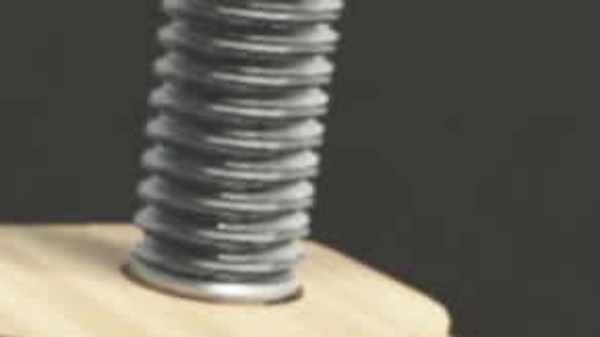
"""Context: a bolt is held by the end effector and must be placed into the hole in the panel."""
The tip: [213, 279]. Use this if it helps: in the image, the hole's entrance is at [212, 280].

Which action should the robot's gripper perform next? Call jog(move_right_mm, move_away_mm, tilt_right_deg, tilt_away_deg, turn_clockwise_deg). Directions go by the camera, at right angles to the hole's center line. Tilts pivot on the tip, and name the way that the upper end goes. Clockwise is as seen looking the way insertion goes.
jog(-0.1, 0.0, 0, 0, 0)
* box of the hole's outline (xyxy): [119, 255, 304, 307]
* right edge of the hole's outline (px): [305, 292]
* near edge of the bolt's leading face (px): [210, 299]
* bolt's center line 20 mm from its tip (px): [238, 103]
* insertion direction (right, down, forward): [-0.10, 0.93, 0.37]
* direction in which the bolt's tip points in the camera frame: [-0.10, 0.93, 0.37]
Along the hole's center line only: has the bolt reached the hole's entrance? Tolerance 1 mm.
yes
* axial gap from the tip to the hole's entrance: 0.2 mm
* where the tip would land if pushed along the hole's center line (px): [213, 280]
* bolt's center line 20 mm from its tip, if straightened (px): [238, 103]
